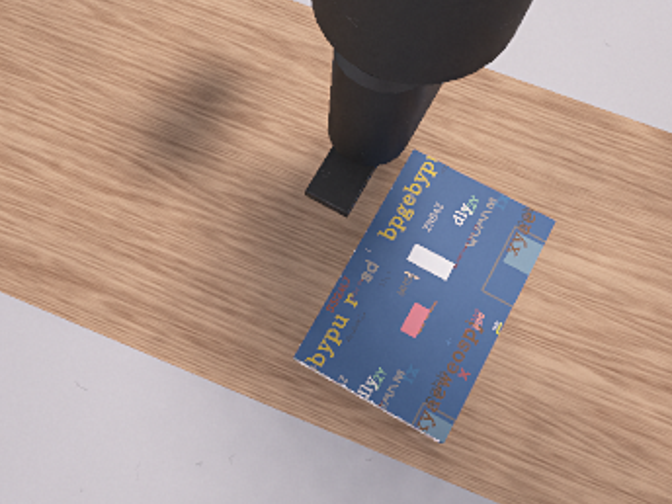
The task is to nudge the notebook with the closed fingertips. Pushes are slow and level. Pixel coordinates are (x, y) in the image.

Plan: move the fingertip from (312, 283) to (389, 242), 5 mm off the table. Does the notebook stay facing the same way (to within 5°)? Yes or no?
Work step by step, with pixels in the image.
In the image, it goes mostly right.
The center of mass is at (425, 289).
The push's line passes above the center of mass.
Pushing right, above the center of mass, turns it clockwise.
Answer: No
